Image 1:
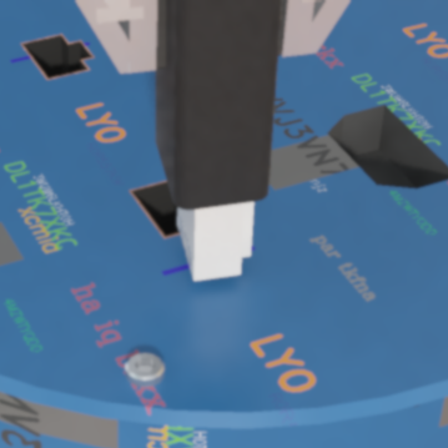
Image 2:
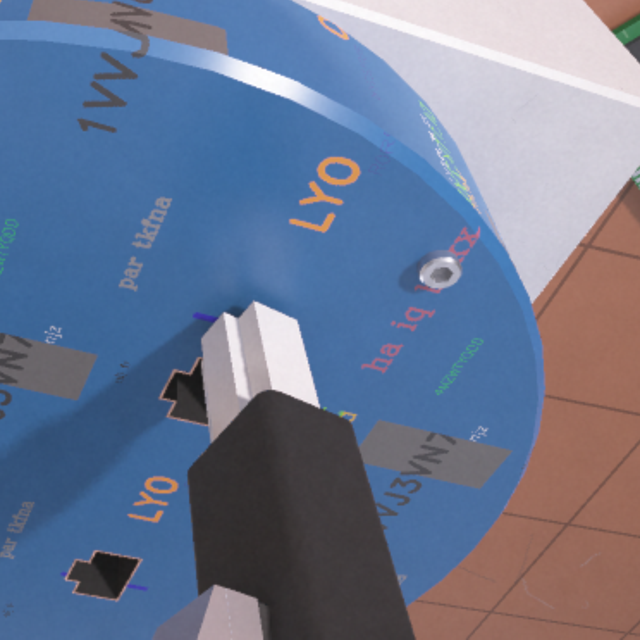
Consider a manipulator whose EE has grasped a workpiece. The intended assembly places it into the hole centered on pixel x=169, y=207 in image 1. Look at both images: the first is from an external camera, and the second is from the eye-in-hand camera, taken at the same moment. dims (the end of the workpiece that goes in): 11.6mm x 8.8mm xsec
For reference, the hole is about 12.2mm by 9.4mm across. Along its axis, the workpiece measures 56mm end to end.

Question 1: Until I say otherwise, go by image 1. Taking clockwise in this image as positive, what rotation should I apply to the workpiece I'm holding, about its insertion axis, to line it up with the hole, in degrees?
-14°
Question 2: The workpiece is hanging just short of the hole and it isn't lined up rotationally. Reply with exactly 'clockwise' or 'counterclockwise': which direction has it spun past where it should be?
clockwise
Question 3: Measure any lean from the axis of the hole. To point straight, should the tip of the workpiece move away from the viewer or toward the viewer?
toward
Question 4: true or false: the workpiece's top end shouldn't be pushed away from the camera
false
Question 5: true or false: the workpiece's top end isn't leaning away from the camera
true
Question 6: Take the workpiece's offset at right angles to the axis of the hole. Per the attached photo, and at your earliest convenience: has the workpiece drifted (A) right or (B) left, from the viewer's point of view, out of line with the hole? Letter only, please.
A
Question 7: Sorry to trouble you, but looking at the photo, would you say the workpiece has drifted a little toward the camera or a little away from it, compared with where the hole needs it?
toward
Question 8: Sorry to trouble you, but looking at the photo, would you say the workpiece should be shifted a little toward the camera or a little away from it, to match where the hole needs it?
away
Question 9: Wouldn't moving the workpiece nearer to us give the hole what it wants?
No
